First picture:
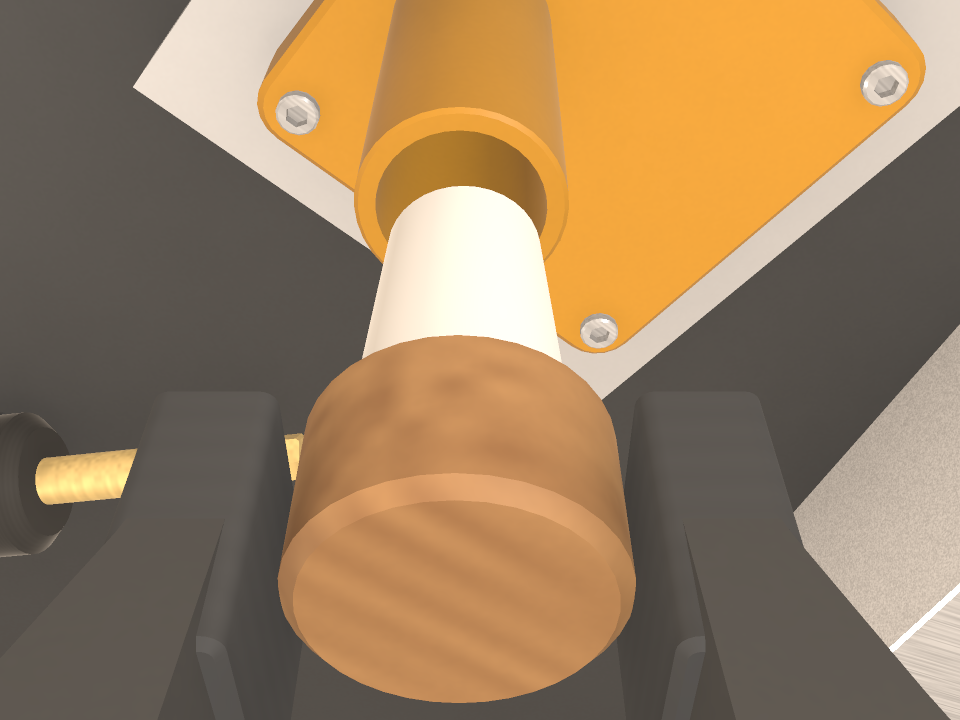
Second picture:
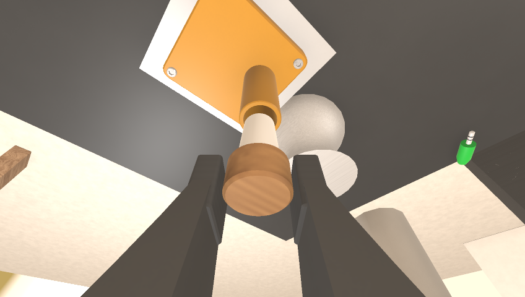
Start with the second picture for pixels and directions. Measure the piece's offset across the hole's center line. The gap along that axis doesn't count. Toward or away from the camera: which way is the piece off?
Toward the camera
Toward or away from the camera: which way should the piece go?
Away from the camera
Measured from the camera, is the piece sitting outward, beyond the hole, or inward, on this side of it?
Inward
